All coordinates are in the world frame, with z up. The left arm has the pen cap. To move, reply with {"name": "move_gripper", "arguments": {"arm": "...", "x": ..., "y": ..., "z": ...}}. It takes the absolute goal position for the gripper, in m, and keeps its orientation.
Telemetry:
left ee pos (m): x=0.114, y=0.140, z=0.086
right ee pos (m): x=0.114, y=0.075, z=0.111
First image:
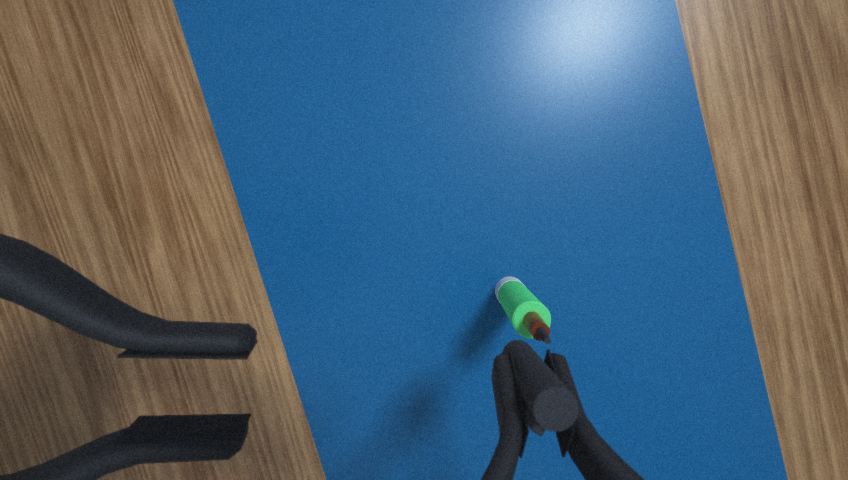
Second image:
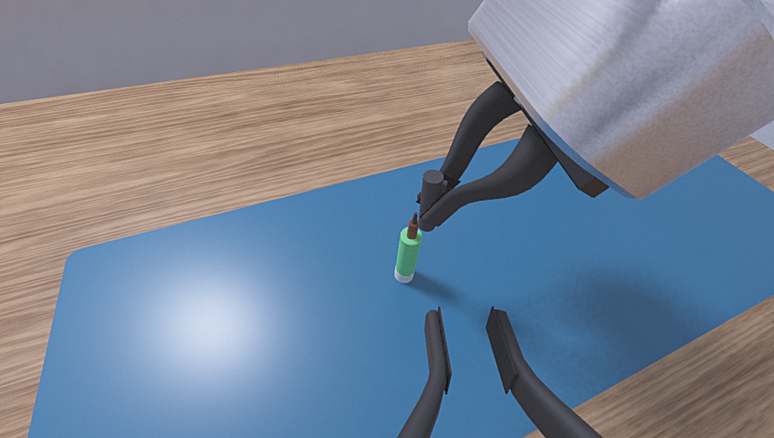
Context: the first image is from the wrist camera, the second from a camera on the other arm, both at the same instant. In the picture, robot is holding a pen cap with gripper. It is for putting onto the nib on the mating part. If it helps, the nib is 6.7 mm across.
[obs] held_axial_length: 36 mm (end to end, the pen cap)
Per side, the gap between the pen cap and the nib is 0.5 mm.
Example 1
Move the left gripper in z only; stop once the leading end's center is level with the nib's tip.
{"name": "move_gripper", "arguments": {"arm": "left", "x": 0.114, "y": 0.140, "z": 0.086}}

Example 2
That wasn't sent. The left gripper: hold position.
{"name": "move_gripper", "arguments": {"arm": "left", "x": 0.114, "y": 0.140, "z": 0.086}}
